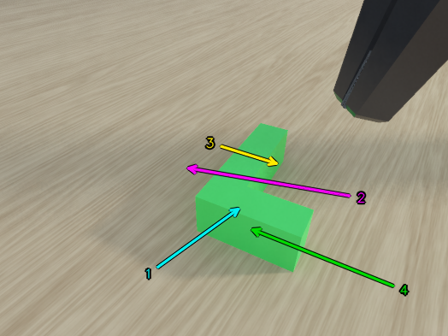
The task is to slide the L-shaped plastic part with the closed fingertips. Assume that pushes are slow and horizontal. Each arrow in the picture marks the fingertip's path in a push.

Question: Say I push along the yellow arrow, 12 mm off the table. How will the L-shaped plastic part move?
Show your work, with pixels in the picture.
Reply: The push goes from (221, 146) to (276, 163).
In the picture, it goes mostly right.
The center of mass is at (252, 189).
The push's line passes above the center of mass.
Pushing right, above the center of mass, turns it clockwise.
Answer: It slides, and turns clockwise by about 35° (seen from above).
